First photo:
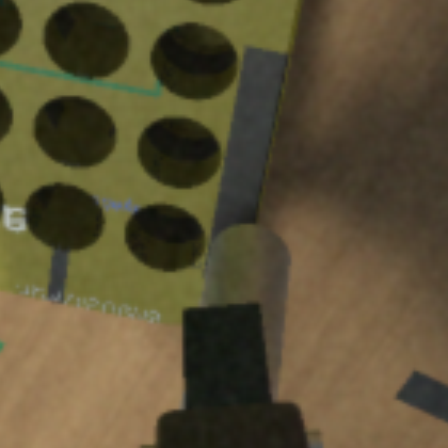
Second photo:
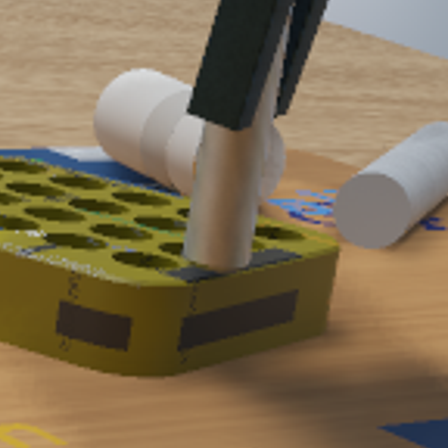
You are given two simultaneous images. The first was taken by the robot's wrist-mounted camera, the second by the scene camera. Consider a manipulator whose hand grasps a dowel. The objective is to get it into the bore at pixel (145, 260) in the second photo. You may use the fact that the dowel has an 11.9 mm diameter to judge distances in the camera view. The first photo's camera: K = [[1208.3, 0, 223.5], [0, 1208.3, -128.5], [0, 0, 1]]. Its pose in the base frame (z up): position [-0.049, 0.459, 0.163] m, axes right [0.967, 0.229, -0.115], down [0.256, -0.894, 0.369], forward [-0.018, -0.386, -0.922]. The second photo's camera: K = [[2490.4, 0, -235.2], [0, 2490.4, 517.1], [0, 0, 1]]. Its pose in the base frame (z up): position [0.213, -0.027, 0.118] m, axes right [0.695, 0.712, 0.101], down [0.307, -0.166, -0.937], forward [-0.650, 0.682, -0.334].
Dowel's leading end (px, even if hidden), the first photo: (250, 252)
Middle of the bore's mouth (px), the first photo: (165, 238)
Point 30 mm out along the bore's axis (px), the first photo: (127, 391)
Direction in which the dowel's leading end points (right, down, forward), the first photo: [0.11, -0.37, 0.92]
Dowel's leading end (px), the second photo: (214, 265)
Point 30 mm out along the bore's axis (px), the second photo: (171, 96)
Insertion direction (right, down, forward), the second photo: [-0.10, 0.94, 0.33]
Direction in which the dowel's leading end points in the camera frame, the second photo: [-0.10, 0.94, 0.33]
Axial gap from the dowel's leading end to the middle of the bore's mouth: 2.0 mm
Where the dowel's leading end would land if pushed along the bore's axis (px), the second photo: (212, 275)
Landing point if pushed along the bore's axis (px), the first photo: (252, 243)

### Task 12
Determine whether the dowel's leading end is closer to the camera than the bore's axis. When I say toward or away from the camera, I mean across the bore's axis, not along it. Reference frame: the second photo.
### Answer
Yes

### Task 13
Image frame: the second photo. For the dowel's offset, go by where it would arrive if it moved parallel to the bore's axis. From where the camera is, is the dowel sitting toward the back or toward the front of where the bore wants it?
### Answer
front

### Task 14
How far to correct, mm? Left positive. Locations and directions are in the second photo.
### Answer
12.2 mm

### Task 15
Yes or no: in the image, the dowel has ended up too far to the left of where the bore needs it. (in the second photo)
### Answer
No
